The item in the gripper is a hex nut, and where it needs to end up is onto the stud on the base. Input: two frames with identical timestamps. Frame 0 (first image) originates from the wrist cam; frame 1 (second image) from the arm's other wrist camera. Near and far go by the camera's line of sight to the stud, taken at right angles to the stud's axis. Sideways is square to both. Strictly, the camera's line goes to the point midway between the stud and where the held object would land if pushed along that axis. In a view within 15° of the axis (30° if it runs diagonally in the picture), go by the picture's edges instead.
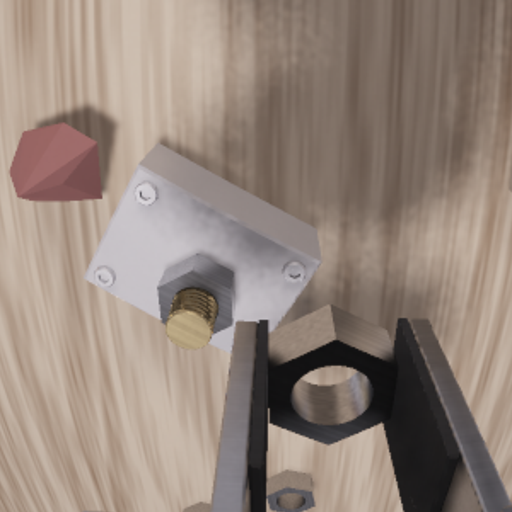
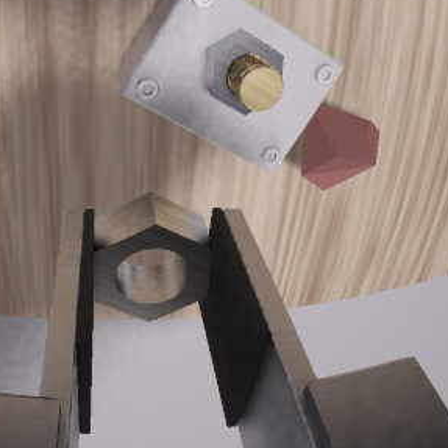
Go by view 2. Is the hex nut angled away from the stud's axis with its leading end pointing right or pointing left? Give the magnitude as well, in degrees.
0 degrees
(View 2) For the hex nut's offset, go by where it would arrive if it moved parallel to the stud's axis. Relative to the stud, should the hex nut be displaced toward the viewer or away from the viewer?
Toward the viewer
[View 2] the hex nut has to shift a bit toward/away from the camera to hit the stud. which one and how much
toward, 2 mm
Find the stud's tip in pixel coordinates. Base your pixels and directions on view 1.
(188, 331)
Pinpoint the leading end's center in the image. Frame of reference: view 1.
(327, 357)
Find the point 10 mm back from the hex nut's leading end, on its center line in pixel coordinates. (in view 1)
(332, 396)
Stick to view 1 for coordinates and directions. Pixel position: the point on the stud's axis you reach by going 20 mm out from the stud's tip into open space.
(174, 384)
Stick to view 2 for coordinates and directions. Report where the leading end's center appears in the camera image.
(147, 241)
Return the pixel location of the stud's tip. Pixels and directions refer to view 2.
(261, 89)
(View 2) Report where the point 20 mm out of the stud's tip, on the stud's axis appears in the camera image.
(291, 119)
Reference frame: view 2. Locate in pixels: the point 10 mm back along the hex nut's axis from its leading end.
(152, 276)
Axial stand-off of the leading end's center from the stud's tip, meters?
0.033 m
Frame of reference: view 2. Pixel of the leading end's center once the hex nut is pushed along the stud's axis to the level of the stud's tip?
(136, 161)
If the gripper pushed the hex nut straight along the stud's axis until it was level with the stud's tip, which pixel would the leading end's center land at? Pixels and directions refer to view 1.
(315, 267)
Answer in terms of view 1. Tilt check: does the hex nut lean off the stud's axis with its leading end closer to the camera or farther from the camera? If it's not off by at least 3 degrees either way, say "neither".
neither
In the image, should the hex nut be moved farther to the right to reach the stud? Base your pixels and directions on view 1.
No
